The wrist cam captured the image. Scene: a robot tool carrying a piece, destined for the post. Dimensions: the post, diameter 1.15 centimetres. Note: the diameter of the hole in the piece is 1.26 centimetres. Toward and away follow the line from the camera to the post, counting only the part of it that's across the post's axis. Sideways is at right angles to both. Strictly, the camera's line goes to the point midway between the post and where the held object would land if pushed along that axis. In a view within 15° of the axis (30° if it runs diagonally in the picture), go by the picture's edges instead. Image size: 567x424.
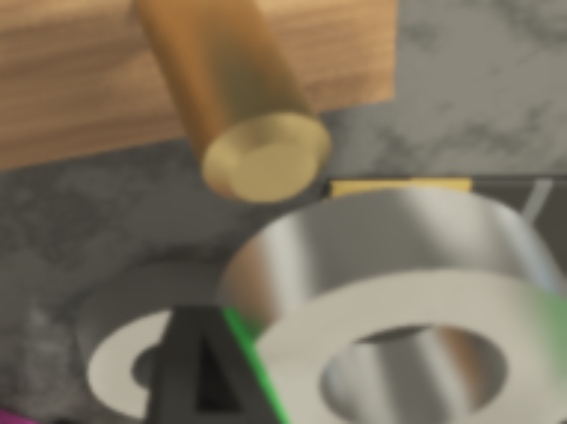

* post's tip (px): (273, 173)
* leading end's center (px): (376, 292)
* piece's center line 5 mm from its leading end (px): (396, 341)
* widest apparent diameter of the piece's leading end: 337 px
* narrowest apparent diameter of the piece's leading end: 199 px
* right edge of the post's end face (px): (315, 157)
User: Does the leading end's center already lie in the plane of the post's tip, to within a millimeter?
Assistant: no
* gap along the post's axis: 19.7 mm
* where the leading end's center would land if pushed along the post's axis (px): (291, 127)
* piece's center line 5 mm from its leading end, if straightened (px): (401, 341)
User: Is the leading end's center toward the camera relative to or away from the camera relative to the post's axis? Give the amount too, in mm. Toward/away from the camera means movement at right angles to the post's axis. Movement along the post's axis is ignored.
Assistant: toward, 4.8 mm
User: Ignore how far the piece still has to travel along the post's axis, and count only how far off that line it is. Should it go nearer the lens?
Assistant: No
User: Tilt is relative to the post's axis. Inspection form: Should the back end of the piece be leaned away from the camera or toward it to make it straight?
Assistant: The back end should be leaned 3° away from the camera.
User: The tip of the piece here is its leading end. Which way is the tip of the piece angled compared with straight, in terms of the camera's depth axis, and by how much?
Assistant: Away from the camera, 3°
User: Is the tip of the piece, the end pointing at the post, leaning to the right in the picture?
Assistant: Yes
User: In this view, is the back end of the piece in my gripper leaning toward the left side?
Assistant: Yes
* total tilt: 5°
